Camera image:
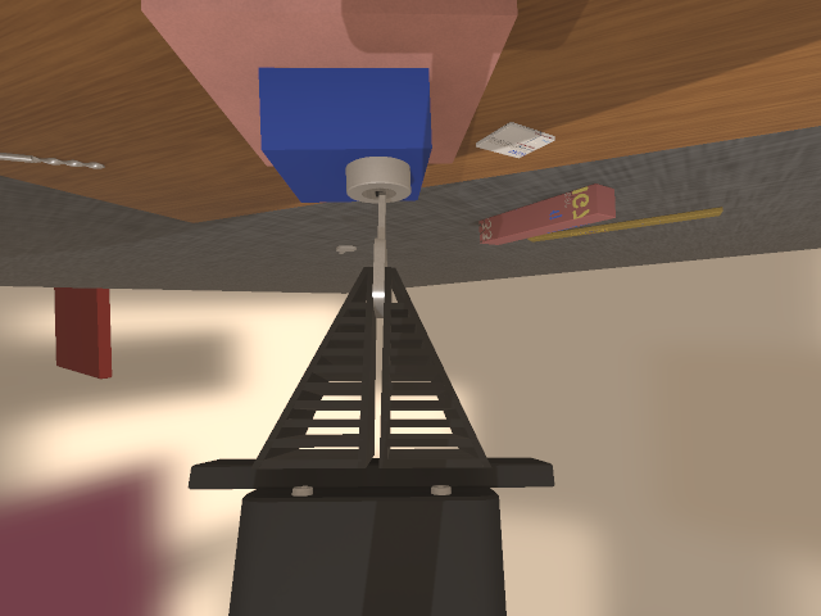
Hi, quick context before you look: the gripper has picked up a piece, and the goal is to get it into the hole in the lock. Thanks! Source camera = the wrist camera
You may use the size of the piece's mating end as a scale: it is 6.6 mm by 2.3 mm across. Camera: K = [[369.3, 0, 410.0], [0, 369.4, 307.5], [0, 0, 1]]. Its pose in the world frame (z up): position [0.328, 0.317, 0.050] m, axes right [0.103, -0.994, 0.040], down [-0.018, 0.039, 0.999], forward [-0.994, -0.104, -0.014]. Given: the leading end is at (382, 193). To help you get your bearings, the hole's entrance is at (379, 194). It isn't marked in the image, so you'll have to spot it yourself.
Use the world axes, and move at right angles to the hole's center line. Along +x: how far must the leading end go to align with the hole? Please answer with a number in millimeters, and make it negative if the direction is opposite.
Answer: -2

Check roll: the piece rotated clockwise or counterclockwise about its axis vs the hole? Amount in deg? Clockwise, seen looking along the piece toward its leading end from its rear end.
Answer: Can't tell exactly from this view: probably between 4.0° clockwise and 29.0° counterclockwise. A closer look or another angle would help.

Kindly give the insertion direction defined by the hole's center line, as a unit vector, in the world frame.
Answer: [0.00, 0.00, -1.00]

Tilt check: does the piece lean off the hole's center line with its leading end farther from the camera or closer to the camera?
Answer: Farther

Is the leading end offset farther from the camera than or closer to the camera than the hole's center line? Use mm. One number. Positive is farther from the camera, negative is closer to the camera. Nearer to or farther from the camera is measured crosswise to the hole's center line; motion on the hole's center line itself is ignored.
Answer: -2

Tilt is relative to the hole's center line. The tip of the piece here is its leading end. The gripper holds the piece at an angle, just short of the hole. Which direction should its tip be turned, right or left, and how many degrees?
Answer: Left, 3.2 degrees

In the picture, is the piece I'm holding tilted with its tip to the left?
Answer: No

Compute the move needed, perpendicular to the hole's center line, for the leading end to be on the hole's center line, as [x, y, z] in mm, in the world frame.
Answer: [-2.2, 1.3, 0.0]

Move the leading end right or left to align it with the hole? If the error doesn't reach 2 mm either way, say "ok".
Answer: ok

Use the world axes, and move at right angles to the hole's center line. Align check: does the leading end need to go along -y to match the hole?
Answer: No
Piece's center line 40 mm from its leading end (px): (380, 298)
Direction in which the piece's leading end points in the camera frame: [0.00, -0.96, 0.29]
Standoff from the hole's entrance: 0 mm
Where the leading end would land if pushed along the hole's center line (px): (382, 192)
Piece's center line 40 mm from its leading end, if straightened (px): (387, 304)
